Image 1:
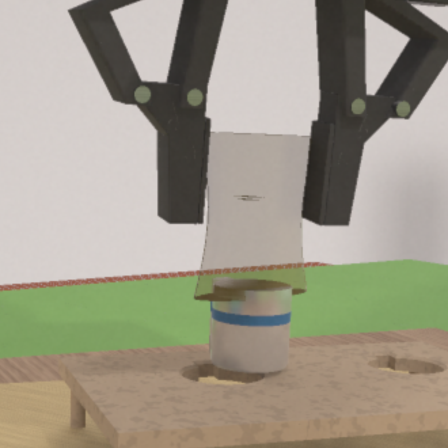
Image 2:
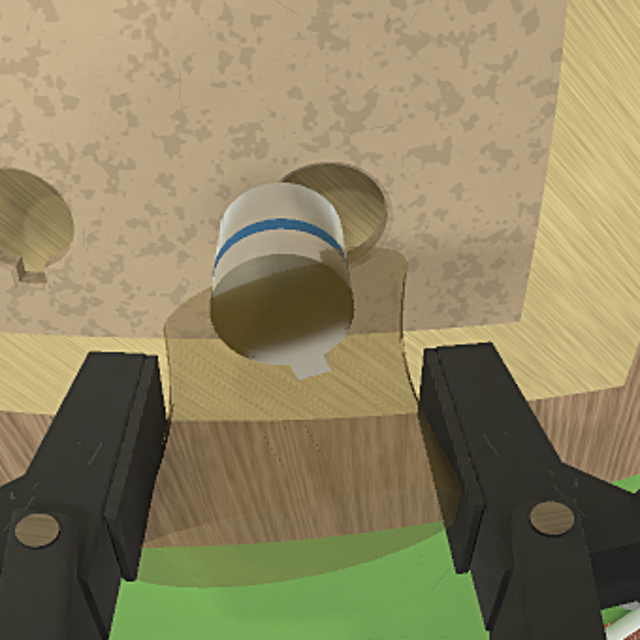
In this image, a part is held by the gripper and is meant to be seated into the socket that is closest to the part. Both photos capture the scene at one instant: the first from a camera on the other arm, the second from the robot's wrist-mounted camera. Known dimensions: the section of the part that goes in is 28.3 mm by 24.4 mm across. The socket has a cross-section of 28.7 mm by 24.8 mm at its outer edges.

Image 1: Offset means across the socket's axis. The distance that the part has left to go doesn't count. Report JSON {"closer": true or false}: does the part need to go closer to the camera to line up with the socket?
{"closer": true}

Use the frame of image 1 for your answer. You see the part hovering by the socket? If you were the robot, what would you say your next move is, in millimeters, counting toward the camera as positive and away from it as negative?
+4.6 mm

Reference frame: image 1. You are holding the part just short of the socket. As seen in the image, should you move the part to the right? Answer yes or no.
No

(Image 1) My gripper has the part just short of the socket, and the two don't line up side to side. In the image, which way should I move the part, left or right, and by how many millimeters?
Left, 8.3 mm
